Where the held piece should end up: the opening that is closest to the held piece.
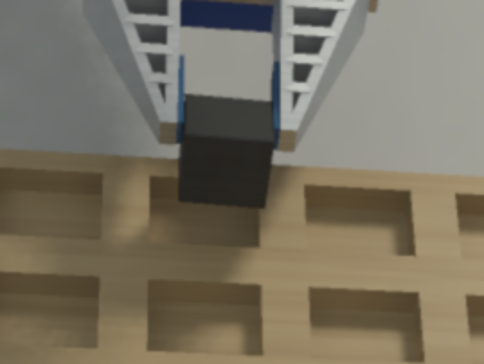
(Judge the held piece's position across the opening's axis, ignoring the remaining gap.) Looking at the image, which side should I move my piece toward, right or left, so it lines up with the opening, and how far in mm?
Left, 4.1 mm
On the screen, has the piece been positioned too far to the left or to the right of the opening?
It has been positioned too far to the right.
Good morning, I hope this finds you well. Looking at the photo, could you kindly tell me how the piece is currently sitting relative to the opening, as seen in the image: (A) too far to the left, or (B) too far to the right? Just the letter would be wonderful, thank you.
B
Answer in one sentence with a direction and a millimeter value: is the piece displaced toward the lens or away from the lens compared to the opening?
It is displaced 2.9 mm toward the lens.
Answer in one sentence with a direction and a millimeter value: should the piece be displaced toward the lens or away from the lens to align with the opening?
It should be displaced 2.9 mm away from the lens.
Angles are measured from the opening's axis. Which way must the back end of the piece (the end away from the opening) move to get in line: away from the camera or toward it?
Toward it
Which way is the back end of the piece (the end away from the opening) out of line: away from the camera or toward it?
Away from the camera
